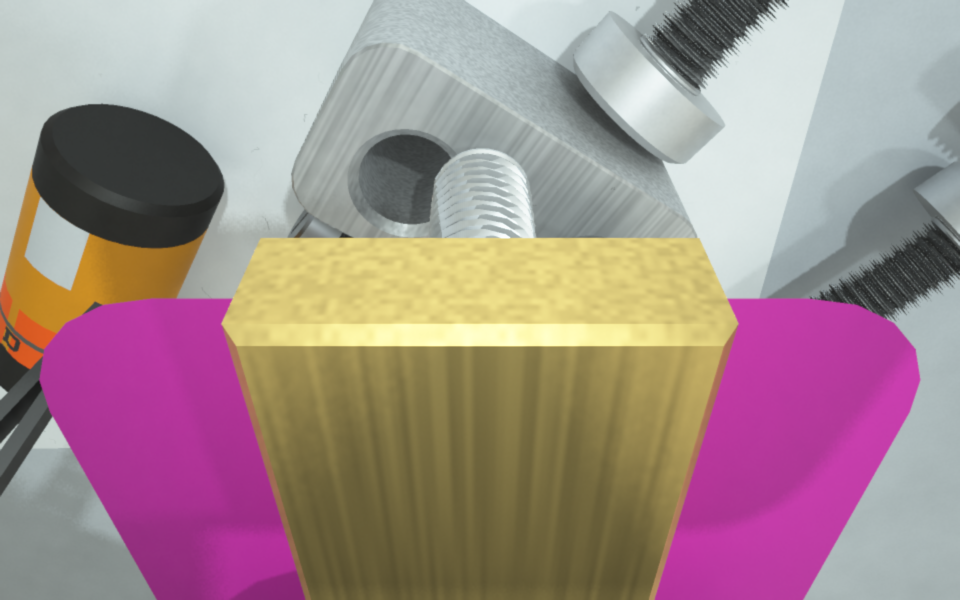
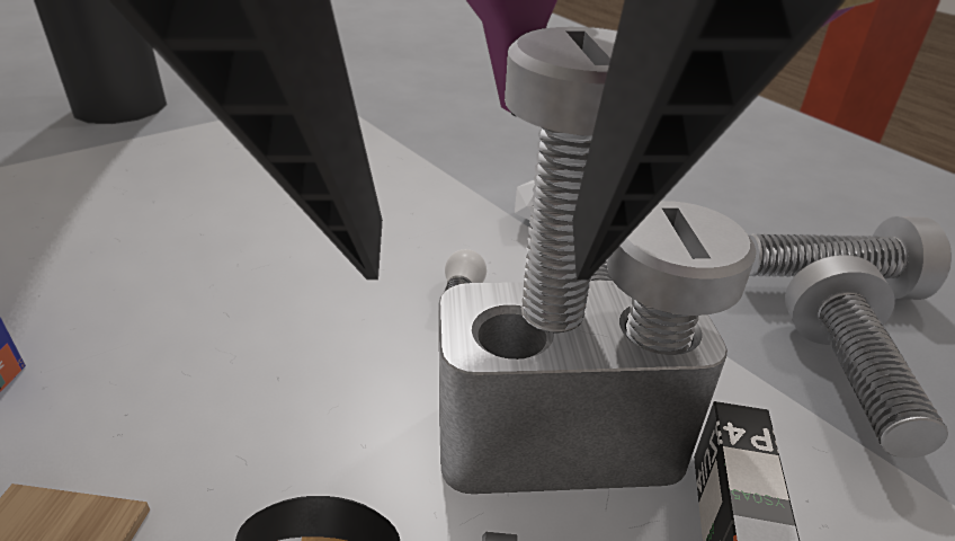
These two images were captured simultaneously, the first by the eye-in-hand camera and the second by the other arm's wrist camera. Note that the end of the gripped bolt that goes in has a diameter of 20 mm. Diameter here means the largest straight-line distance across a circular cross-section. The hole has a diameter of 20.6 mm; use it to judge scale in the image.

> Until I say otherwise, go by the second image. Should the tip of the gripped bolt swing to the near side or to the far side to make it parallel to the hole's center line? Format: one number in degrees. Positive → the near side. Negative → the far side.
0
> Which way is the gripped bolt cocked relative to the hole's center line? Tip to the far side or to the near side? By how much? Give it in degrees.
0°
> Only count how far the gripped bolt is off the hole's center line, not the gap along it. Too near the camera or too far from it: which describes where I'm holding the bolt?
Too far from it.
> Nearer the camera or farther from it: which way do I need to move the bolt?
Nearer the camera.
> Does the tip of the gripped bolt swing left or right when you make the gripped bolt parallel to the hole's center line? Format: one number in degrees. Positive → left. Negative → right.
-1
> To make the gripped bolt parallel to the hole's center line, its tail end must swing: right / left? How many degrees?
1° left
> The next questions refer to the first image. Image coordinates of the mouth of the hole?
(408, 186)
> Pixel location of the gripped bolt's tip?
(481, 190)
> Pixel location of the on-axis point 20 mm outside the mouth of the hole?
(398, 239)
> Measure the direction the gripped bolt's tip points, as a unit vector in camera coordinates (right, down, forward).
[0.00, -0.62, 0.79]
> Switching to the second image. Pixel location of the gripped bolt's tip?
(552, 313)
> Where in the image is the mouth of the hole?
(512, 330)
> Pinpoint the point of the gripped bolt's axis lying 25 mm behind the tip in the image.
(561, 245)
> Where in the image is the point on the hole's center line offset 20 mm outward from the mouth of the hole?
(517, 276)
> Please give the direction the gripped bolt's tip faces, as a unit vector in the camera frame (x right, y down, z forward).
[-0.04, 0.81, 0.59]
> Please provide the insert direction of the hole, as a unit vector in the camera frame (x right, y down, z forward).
[-0.03, 0.81, 0.58]
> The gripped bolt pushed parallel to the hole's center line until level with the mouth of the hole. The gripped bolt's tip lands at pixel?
(552, 313)
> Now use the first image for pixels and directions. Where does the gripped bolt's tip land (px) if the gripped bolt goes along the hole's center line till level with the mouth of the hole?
(481, 189)
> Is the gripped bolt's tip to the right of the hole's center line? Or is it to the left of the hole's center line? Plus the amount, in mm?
15.0 mm right
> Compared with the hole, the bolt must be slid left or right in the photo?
Left
